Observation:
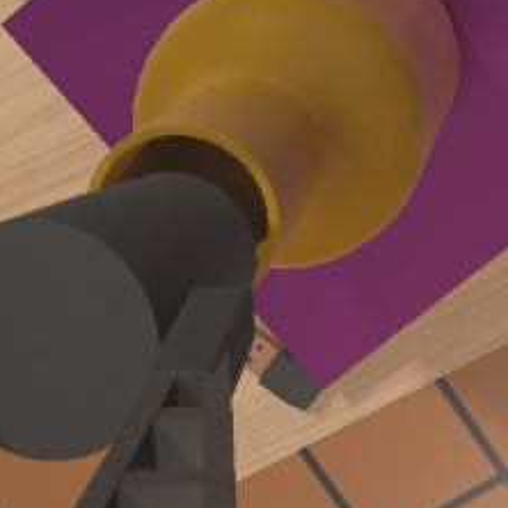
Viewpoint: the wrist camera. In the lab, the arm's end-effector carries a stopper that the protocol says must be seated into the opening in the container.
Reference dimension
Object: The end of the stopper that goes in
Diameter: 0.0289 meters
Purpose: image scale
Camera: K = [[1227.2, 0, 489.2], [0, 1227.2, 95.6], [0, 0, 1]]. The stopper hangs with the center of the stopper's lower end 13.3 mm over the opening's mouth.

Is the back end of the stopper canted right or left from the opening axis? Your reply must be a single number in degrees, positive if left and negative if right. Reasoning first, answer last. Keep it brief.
Leading end at [176, 255]
30 mm back along its center line: [83, 314]
If it were straight, that would be at [106, 328]
The difference has a component of 22.7 px left
At about 7.56 px/mm, that's 22.7 / 7.56 = 3.0 mm
Its back end leans asin(3.0 / 30) = 6° that way, so its leading end points right
Final answer: 6
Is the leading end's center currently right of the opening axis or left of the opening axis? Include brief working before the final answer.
Leading end at [176, 255], opening at [181, 221]
Gap along the axis ≈ 13.3 mm
Pushed straight in, it lands at [200, 229]
Its miss has a component of 19.1 px right
Scale that way ≈ 5.99 px/mm
Offset = 19.1 / 5.99 = 3.2 mm
Final answer: right
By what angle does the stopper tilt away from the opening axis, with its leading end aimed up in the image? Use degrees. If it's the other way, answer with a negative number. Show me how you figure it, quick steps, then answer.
Leading end at [176, 255]
30 mm back along its center line: [83, 314]
If it were straight, that would be at [106, 328]
The difference has a component of 12.9 px up in the image
At about 7.31 px/mm, that's 12.9 / 7.31 = 1.8 mm
Its back end leans asin(1.8 / 30) = 3° that way, so its leading end points down in the image
Final answer: -3
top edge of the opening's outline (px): [177, 135]
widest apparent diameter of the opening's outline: 177 px
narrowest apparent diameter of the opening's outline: 165 px
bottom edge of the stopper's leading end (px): [178, 336]
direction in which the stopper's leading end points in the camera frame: [0.15, -0.13, 0.98]
